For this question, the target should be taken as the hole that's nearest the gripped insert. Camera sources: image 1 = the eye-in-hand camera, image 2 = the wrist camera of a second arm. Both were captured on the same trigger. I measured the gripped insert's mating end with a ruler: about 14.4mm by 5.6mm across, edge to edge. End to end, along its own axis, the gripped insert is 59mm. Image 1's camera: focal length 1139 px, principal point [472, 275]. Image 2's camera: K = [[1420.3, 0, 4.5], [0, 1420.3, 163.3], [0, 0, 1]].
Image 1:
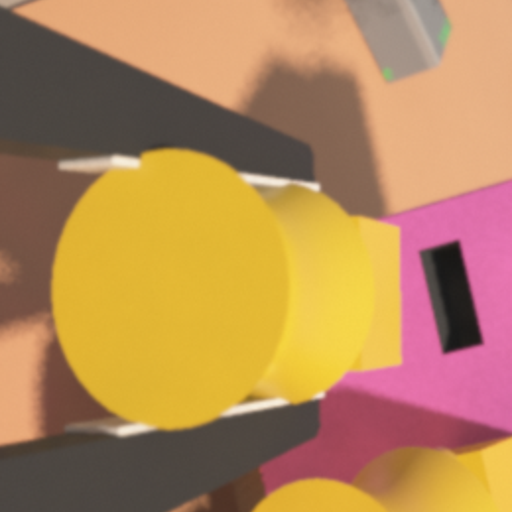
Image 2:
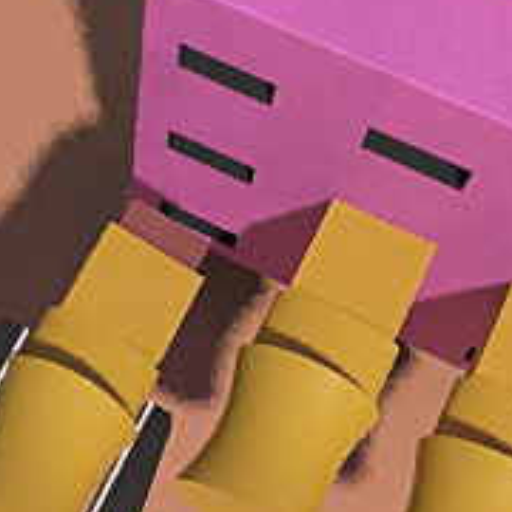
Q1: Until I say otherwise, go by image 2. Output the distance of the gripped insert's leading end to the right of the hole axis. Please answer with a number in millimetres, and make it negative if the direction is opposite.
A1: -0.7
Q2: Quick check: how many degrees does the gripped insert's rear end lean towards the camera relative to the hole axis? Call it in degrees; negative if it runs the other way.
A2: 8
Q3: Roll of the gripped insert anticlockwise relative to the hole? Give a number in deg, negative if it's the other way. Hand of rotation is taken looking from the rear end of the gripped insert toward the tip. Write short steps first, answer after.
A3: Across its tip, its midline runs from [131, 204] to [203, 248]
Matched to the hole, that would run from [130, 209] to [205, 244]
So it's rolled about 13° clockwise
Answer: -13
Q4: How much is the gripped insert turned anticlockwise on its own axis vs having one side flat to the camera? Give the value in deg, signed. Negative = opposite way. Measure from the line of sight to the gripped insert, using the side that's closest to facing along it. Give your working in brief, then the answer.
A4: Across its tip, its midline runs from [131, 204] to [203, 248]
Square to the camera, that would run from [131, 206] to [204, 246]
So it's rolled about 4° clockwise
Answer: -4
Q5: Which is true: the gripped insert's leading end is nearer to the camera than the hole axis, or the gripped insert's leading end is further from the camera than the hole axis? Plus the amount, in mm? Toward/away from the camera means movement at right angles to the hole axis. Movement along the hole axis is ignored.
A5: Further, 5.9 mm
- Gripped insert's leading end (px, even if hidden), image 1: [376, 297]
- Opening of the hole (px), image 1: [451, 297]
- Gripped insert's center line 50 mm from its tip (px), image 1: [214, 290]
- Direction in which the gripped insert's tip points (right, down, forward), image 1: [0.21, 0.03, 0.98]
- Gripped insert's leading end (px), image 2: [167, 226]
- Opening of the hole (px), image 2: [210, 157]
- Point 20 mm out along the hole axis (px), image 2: [155, 257]
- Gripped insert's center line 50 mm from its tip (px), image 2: [25, 481]
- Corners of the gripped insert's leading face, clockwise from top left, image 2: [136, 198], [208, 241], [197, 254], [127, 211]
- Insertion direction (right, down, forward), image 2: [0.49, -0.80, 0.36]
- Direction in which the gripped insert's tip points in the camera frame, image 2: [0.48, -0.73, 0.49]
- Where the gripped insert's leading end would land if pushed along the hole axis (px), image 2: [199, 168]
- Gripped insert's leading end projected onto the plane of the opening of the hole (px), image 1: [412, 296]
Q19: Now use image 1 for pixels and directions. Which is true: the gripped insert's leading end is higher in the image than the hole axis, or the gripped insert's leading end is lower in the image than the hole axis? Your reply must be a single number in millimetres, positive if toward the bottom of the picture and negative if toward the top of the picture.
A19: -0.3
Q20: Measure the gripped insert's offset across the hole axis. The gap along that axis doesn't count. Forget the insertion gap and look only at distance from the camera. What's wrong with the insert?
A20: Too far from the camera.
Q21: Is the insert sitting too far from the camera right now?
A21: Yes
